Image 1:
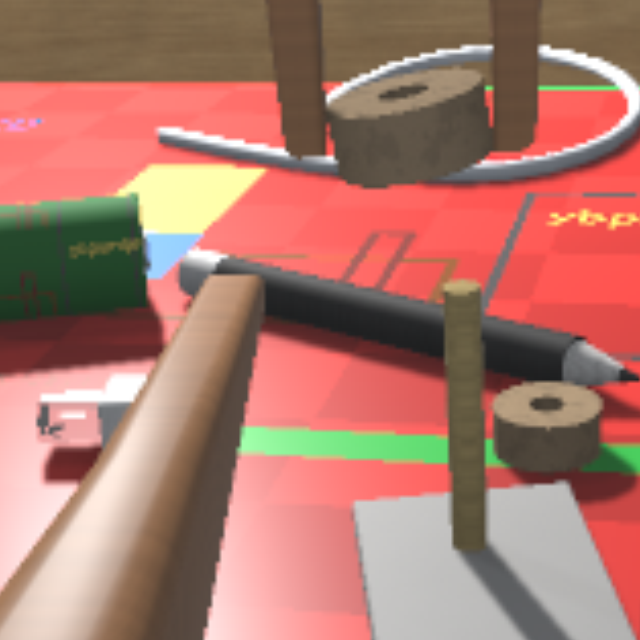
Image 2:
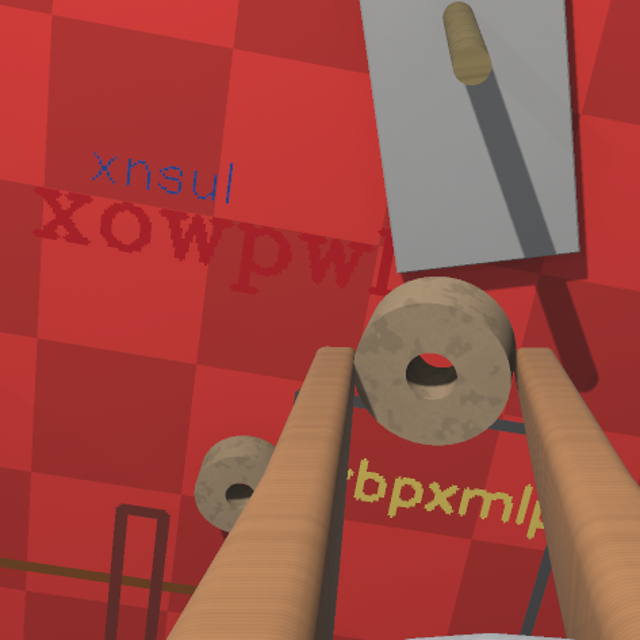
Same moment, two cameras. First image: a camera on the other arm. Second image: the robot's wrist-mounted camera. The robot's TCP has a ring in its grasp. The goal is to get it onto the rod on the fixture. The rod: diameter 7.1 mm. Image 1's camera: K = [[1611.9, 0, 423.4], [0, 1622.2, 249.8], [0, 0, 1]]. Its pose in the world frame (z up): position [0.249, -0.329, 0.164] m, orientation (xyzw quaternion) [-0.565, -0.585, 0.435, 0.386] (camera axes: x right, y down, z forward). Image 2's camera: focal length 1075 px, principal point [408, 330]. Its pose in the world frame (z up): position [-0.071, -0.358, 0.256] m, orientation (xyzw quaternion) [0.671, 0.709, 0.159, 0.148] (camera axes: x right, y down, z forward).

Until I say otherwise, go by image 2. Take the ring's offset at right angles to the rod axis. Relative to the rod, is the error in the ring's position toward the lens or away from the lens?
Away from the lens
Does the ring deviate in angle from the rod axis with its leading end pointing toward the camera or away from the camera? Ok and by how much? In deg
Away, 2°
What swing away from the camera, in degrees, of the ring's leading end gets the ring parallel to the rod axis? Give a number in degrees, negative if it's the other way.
-2
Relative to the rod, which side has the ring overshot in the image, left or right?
Left
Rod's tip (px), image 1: [461, 286]
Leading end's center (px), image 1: [417, 161]
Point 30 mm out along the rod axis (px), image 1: [455, 129]
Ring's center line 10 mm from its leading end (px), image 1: [404, 99]
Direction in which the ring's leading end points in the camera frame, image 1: [0.20, 0.93, 0.31]
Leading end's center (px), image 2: [440, 345]
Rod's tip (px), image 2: [472, 65]
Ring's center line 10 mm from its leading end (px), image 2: [432, 373]
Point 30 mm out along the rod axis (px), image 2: [483, 104]
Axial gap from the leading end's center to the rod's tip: 35.2 mm
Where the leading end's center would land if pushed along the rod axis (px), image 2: [435, 266]
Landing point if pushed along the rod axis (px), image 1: [426, 370]
